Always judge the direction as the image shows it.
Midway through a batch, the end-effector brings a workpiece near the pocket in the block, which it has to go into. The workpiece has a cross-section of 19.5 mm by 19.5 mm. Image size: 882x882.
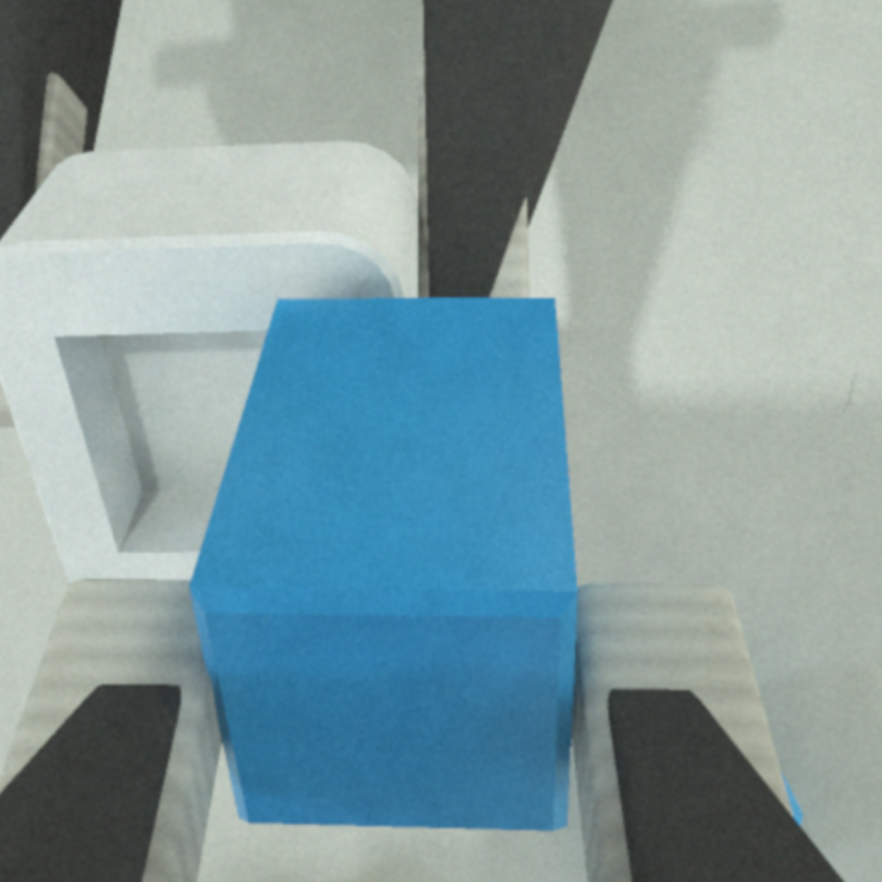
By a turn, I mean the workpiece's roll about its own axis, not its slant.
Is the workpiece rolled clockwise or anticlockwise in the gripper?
anticlockwise
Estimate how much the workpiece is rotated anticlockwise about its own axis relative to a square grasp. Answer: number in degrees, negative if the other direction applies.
3
